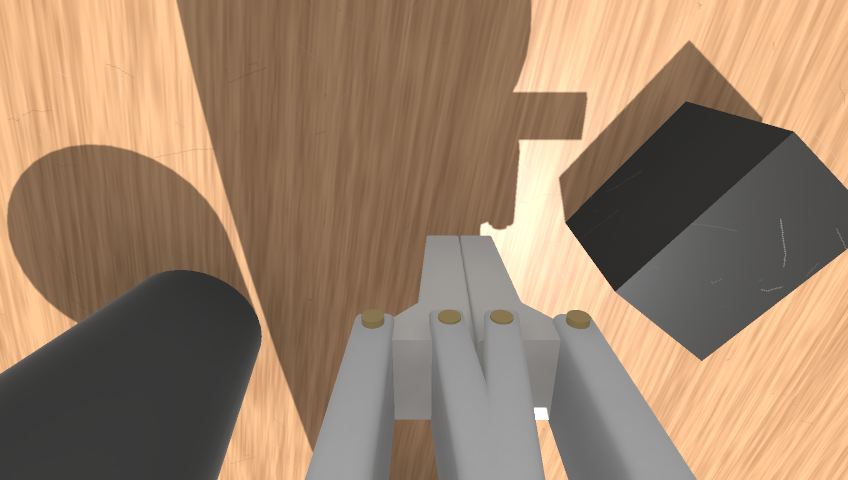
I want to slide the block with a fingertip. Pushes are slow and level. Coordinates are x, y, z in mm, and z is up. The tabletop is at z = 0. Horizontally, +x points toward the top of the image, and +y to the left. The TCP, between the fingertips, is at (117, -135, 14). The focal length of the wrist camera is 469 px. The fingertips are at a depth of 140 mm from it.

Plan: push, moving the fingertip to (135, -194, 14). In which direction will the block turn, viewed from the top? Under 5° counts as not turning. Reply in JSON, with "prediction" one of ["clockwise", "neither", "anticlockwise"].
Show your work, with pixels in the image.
The push goes from (458, 266) to (669, 211).
In the image, it goes mostly right.
The center of mass is at (693, 223). Projected to the push's height, it's at (680, 213).
The push's line passes through the center of mass.
Pushing right, through the center of mass, slides it with almost no turn.
Answer: {"prediction": "neither"}
